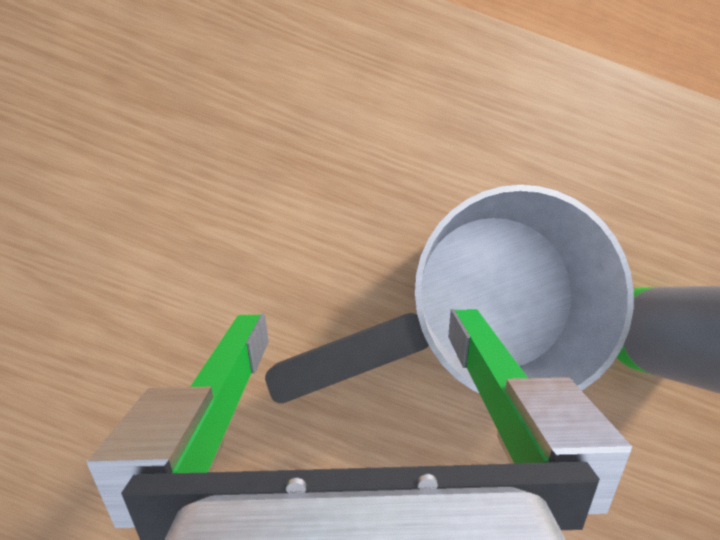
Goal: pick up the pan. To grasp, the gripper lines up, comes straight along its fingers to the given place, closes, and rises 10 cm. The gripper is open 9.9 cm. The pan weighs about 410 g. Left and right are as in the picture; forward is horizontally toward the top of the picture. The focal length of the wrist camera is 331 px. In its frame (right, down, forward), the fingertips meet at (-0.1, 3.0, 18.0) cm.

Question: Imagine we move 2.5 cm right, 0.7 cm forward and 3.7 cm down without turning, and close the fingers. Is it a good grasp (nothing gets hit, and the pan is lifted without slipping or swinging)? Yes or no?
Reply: No

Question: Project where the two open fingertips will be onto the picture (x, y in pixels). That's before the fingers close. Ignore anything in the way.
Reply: (320, 310) and (471, 306)

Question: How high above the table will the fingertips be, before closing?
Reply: 2.1 cm
